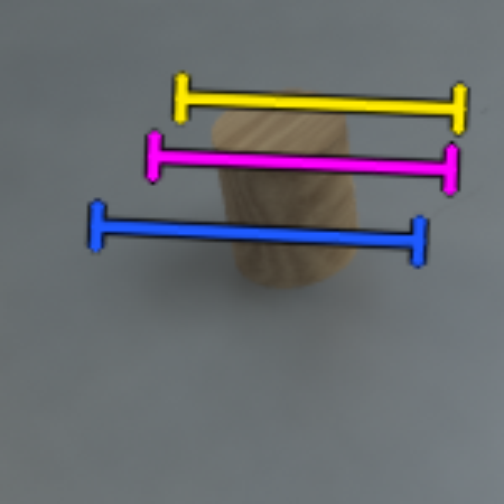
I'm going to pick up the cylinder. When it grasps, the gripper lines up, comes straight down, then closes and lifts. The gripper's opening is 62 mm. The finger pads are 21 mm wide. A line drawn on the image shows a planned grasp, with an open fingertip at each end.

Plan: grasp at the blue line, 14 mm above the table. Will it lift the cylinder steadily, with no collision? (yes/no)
yes
